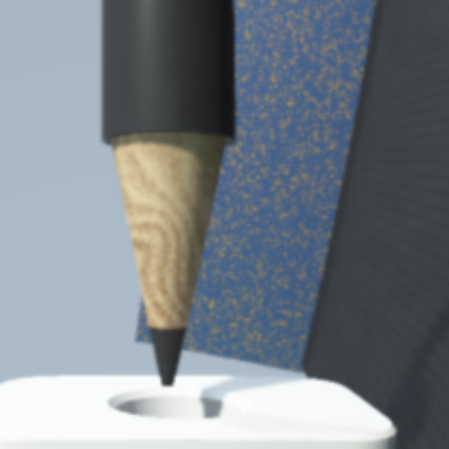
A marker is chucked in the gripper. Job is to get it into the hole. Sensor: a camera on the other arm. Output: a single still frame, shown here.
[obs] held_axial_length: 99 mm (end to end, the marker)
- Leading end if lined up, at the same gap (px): (179, 384)
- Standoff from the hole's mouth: 2.4 mm
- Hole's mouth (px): (178, 401)
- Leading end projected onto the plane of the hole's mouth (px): (167, 402)
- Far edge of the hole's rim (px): (178, 388)
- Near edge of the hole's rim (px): (179, 417)
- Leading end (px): (167, 386)
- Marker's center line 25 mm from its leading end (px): (168, 201)
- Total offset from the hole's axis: 1.8 mm
